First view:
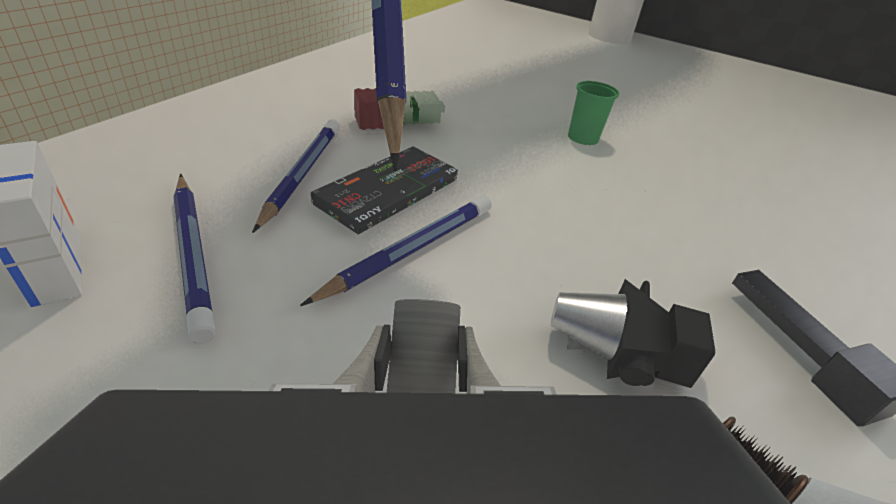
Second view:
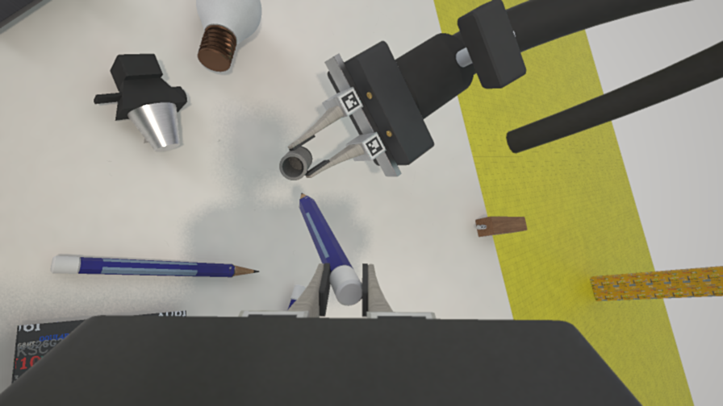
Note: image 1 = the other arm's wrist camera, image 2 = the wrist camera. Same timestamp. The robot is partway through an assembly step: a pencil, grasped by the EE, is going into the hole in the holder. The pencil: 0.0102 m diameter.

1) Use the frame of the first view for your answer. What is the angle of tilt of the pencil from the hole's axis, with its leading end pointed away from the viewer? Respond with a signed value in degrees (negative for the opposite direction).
+14
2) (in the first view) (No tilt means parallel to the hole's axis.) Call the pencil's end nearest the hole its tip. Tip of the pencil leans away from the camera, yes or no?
Yes
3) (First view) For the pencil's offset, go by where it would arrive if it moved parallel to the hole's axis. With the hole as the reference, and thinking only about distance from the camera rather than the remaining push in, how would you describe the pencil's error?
Closer to the camera than the target
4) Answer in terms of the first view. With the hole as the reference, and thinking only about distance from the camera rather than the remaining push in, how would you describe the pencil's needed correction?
Further from the camera
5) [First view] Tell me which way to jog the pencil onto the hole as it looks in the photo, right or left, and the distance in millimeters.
Right, 14 millimeters
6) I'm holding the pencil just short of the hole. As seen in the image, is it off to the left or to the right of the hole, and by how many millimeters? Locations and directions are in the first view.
To the left, 14 mm
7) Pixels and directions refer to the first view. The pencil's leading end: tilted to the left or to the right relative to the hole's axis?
Right
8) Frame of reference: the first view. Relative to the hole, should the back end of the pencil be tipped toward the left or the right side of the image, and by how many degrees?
Toward the right side, 8 degrees
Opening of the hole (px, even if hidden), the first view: (428, 303)
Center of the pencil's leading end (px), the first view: (395, 171)
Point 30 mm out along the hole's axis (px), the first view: (435, 213)
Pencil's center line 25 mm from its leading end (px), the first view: (391, 93)
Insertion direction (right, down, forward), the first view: [-0.07, 0.97, -0.23]
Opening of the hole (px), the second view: (293, 167)
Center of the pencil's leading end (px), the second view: (301, 193)
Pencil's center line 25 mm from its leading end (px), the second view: (307, 204)
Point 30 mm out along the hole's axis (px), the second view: (285, 176)
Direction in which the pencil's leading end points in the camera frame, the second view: [-0.27, -0.28, 0.92]
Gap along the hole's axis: 41 mm
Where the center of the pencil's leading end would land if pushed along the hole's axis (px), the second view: (310, 178)
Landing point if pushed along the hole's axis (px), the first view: (383, 297)
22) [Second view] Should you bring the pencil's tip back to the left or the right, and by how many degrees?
The right, 16°
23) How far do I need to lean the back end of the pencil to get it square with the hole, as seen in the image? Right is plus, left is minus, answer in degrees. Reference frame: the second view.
-16°
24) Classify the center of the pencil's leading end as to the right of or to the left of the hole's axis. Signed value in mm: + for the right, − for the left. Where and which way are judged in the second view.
+12
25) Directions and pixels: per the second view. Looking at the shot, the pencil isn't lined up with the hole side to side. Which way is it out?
Right
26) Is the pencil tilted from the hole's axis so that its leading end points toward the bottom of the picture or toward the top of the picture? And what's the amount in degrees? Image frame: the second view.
1 degree down
